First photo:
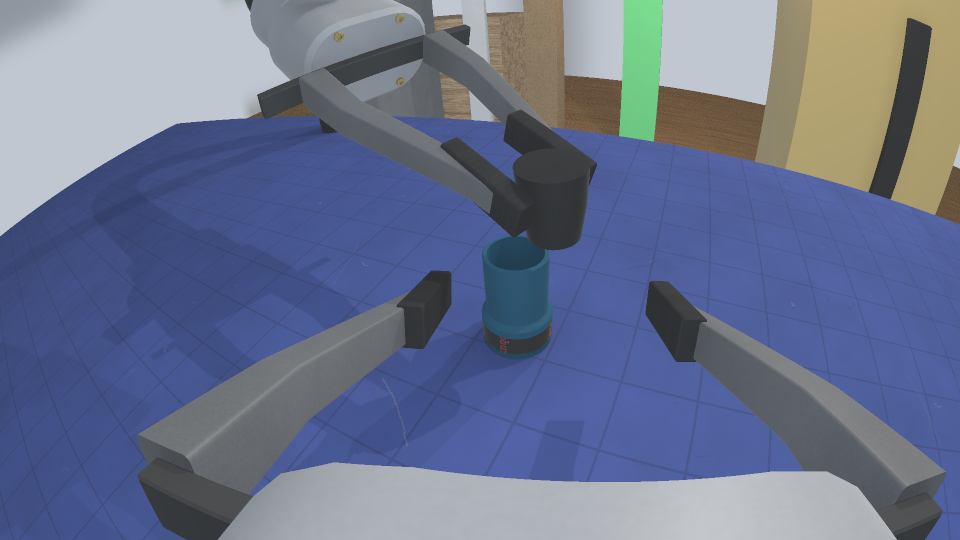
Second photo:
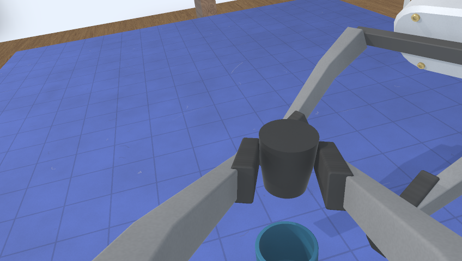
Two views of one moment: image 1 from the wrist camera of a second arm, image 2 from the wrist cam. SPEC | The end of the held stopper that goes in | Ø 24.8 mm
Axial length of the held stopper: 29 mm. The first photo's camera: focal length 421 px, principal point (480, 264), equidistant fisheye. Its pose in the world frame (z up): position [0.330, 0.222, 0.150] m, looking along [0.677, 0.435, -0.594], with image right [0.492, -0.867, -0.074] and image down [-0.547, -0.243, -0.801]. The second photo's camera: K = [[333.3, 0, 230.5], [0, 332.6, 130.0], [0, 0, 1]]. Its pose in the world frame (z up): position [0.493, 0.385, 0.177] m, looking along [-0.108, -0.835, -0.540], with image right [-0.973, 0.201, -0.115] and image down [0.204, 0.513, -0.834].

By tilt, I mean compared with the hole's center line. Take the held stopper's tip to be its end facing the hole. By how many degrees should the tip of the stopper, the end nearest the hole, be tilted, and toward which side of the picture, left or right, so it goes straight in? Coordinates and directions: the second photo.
5° to the right
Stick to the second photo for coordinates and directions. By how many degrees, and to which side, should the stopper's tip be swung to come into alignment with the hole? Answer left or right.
5 degrees, right
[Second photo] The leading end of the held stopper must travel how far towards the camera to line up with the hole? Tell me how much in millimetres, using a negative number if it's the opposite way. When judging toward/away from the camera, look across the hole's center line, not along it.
21.1
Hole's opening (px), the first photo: (515, 252)
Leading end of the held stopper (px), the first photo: (554, 232)
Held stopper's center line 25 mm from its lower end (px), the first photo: (551, 173)
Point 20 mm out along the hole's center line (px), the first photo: (514, 211)
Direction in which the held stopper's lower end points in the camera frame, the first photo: [0.13, 0.76, 0.64]
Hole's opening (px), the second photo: (286, 244)
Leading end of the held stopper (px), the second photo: (285, 183)
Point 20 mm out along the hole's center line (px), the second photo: (285, 214)
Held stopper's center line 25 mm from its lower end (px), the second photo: (288, 141)
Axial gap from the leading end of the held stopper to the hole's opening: 19.1 mm
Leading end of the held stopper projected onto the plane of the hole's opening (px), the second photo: (286, 210)
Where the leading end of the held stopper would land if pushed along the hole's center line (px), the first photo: (552, 273)
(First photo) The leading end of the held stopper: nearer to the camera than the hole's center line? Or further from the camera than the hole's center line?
Nearer
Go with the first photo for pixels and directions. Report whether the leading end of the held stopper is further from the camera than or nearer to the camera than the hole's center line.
Nearer
